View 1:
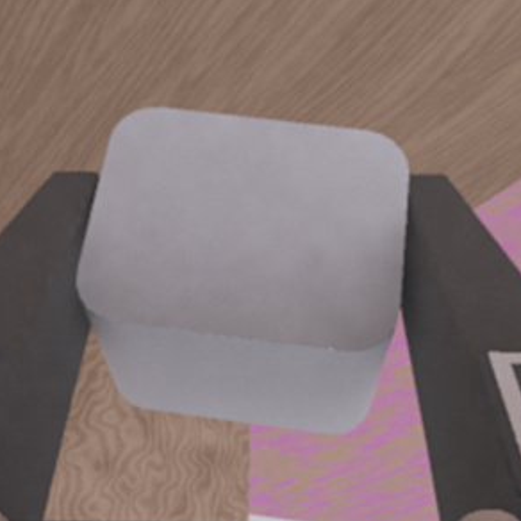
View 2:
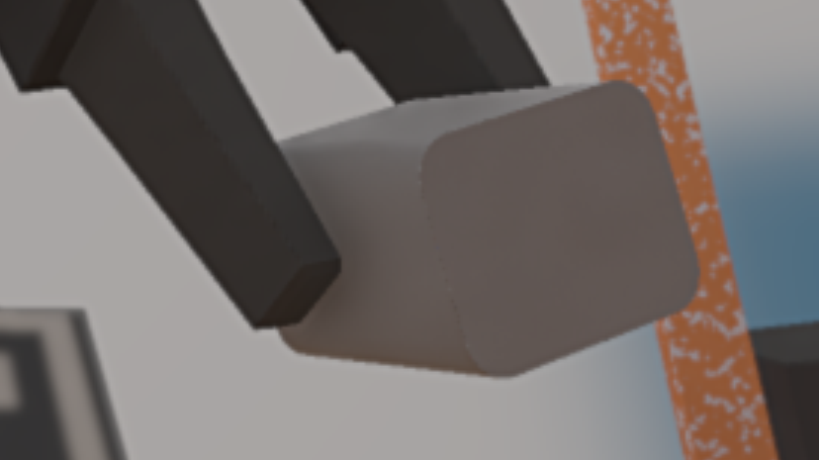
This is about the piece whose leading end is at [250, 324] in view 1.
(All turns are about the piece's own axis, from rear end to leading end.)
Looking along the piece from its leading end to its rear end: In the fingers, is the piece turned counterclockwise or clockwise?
Counterclockwise
